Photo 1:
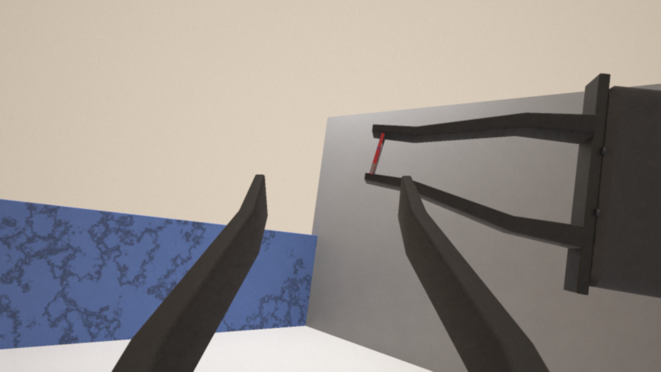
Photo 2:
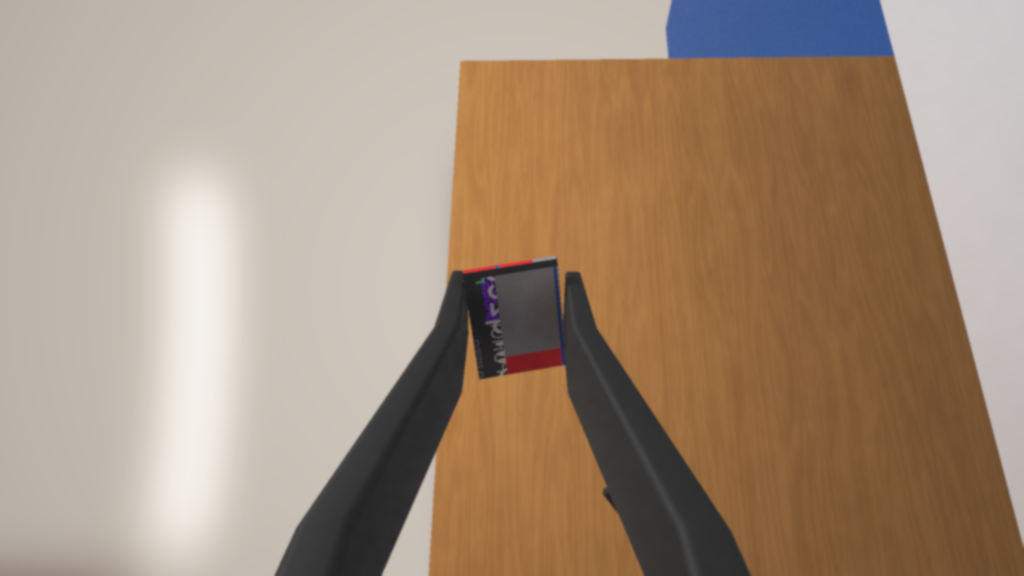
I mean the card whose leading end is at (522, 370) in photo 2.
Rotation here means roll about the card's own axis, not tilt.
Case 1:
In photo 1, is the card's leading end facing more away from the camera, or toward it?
Toward
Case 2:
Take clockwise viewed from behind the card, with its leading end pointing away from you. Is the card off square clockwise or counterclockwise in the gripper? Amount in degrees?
Counterclockwise, 8°
